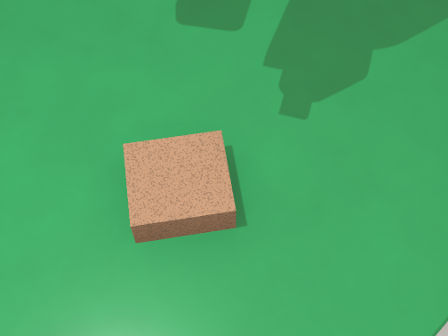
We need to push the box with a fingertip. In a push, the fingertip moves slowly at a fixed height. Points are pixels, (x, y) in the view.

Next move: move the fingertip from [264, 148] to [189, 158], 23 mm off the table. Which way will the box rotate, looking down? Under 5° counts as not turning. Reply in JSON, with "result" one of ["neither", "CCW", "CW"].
{"result": "CCW"}
